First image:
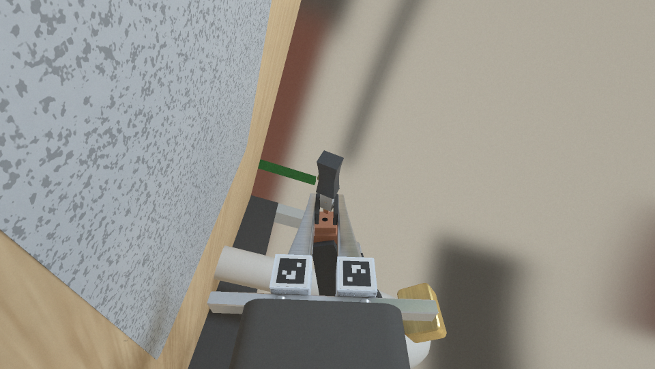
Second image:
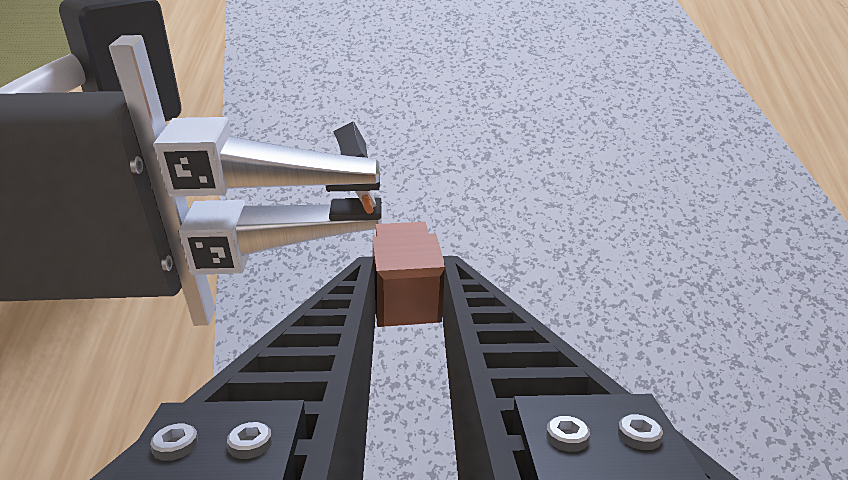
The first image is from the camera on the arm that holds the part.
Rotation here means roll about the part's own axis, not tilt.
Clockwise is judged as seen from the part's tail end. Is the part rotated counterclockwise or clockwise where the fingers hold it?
clockwise
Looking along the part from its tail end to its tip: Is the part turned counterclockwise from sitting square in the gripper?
no
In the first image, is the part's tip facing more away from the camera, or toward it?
away
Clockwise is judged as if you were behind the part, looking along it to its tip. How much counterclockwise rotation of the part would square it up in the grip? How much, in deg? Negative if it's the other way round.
+23
